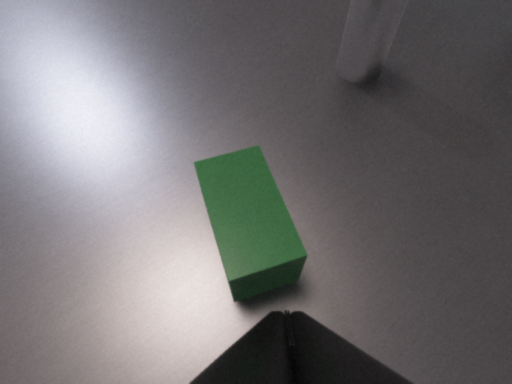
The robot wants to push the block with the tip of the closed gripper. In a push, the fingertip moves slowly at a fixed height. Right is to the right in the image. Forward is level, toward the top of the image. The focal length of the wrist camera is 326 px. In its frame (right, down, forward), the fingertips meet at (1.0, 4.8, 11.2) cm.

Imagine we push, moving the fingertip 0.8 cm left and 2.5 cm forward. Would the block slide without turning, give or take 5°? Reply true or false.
true

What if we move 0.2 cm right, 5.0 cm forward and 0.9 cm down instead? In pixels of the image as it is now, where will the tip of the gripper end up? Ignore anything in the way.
(283, 214)

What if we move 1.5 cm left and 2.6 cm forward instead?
(243, 260)

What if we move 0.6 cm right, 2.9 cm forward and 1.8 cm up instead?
(303, 231)
